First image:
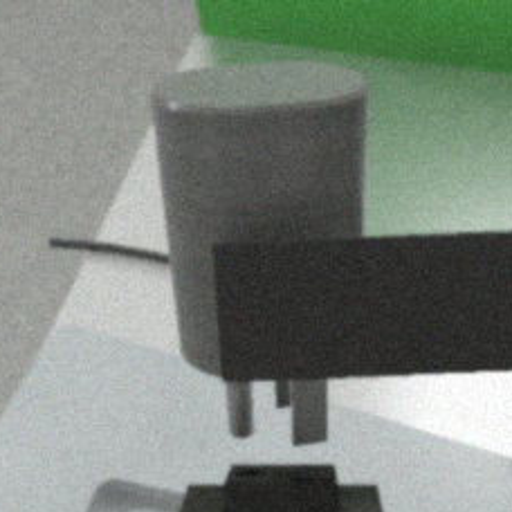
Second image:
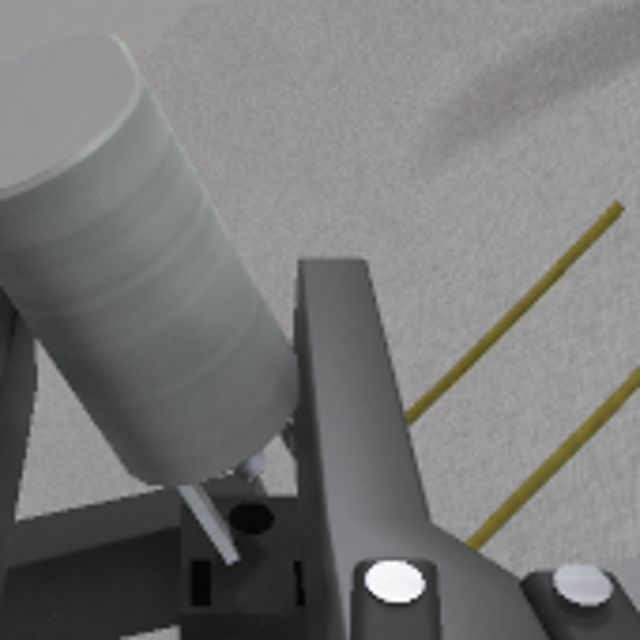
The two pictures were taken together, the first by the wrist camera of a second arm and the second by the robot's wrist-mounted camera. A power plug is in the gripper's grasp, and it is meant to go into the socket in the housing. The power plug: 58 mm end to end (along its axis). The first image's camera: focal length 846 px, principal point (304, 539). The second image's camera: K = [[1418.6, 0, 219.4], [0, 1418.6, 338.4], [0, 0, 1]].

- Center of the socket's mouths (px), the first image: (282, 472)
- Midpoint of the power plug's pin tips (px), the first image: (273, 428)
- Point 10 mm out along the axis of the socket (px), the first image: (281, 418)
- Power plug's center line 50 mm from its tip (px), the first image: (262, 141)
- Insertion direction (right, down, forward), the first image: [0.00, 0.96, 0.27]
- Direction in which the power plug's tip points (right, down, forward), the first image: [0.01, 0.74, 0.67]
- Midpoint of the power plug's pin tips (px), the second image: (264, 495)
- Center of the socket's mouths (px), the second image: (252, 551)
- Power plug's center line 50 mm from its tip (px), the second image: (66, 170)
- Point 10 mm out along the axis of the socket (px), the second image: (255, 493)
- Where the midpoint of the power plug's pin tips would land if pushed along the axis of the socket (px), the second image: (262, 542)
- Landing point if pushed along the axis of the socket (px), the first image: (273, 471)
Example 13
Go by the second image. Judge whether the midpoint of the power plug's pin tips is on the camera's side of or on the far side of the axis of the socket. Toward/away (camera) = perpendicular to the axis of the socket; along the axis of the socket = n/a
Far side
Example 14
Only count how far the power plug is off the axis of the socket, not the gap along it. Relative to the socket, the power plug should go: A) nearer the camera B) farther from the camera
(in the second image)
A
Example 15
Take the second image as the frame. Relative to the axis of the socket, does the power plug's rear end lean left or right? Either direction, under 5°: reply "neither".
Left
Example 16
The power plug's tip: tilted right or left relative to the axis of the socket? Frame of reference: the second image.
Right
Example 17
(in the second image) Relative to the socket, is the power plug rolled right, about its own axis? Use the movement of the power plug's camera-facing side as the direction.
Yes
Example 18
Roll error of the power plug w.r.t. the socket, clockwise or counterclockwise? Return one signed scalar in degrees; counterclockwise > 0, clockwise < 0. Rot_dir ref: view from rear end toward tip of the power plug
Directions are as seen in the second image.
15
